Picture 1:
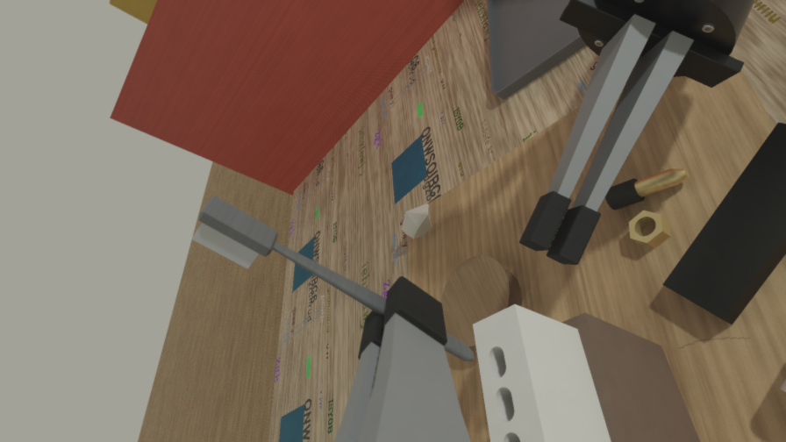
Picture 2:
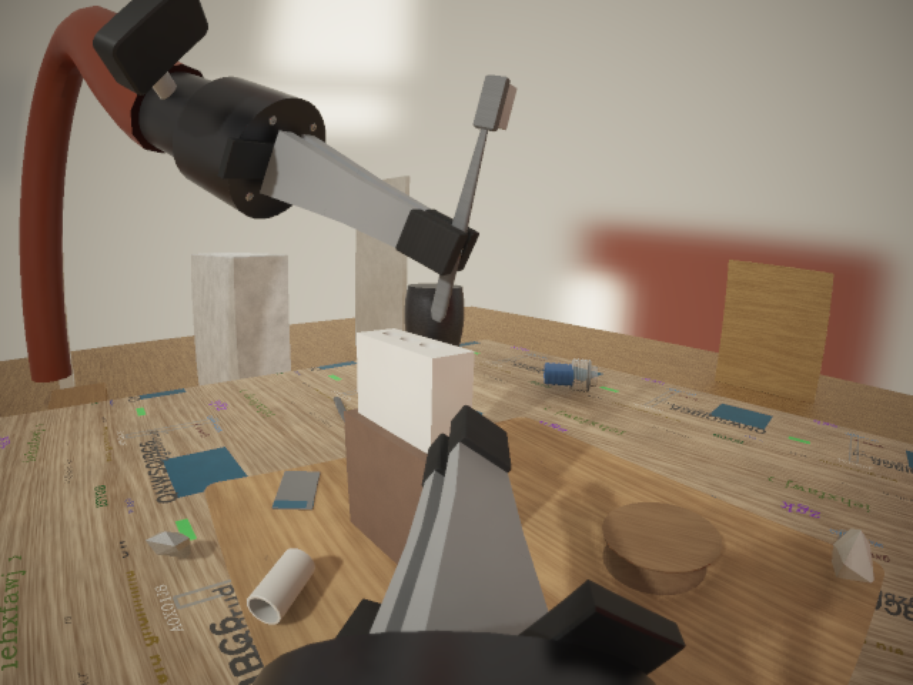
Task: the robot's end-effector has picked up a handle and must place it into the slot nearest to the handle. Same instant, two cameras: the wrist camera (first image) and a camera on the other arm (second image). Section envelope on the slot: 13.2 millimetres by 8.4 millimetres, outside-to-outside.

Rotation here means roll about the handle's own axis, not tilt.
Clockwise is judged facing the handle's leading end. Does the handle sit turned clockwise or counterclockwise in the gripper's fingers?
counterclockwise
